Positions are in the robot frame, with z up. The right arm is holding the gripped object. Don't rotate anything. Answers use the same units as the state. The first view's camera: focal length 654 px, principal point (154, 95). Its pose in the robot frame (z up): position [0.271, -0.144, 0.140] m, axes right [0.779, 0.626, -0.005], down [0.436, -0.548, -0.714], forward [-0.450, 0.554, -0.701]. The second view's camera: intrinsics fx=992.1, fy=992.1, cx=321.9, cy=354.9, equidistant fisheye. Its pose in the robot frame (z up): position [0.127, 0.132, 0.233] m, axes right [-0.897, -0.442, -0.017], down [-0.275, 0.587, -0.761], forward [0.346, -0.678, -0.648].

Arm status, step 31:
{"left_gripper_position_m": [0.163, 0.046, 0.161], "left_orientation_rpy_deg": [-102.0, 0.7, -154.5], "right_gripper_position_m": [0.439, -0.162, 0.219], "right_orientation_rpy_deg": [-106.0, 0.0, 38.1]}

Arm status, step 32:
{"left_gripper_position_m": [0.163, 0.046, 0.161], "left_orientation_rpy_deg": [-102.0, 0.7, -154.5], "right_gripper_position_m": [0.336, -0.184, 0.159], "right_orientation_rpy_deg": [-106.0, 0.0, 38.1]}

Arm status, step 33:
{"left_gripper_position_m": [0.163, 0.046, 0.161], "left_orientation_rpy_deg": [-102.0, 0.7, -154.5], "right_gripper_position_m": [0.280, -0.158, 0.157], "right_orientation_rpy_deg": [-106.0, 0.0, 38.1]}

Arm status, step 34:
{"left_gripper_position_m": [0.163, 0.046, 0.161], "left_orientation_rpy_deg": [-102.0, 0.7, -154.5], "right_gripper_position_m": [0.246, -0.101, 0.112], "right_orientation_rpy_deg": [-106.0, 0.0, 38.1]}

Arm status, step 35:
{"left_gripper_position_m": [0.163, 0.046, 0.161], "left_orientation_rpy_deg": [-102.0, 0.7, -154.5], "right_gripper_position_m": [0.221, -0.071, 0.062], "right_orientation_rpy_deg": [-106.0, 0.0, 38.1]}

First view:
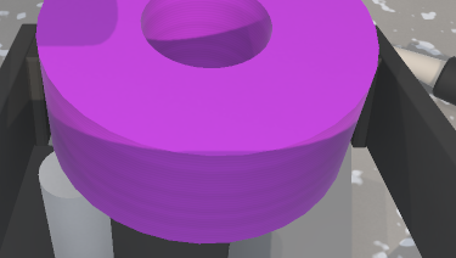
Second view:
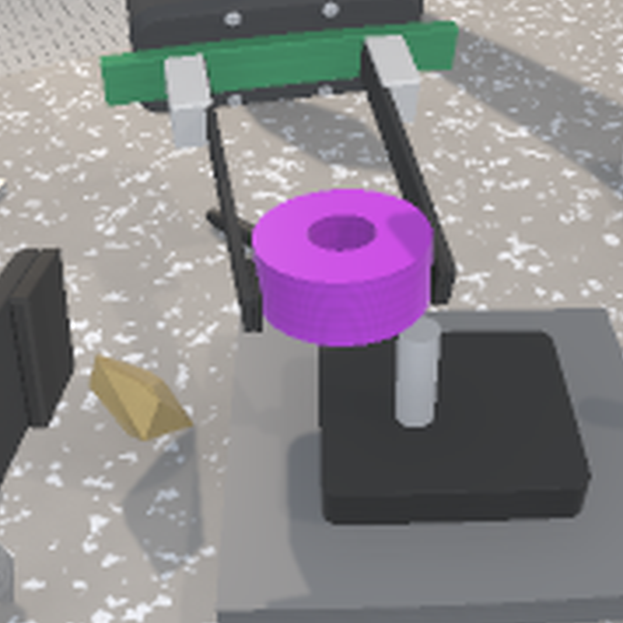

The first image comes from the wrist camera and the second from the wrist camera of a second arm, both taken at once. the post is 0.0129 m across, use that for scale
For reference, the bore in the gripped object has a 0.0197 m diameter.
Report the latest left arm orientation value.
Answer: [-102.0, 0.7, -154.5]

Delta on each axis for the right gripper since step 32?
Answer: [-0.115, 0.113, -0.097]

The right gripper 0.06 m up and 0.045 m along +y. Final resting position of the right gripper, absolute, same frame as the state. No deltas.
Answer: [0.221, -0.026, 0.122]

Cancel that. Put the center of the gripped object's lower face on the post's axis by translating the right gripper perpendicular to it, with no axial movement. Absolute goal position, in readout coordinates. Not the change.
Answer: [0.202, -0.085, 0.062]
